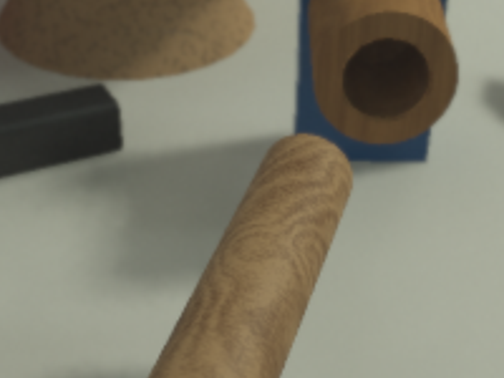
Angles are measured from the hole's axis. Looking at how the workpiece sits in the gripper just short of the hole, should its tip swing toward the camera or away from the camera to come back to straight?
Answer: Its tip should swing 4° toward the camera.

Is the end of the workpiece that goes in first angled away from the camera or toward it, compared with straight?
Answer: away

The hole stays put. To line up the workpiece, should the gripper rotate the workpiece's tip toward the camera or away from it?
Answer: Rotate the tip 4° toward the camera.

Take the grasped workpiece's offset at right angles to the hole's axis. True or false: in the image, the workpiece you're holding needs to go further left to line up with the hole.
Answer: False

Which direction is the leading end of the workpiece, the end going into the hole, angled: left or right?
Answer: right

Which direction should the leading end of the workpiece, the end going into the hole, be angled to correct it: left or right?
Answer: left

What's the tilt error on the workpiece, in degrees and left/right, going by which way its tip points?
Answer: 15° right
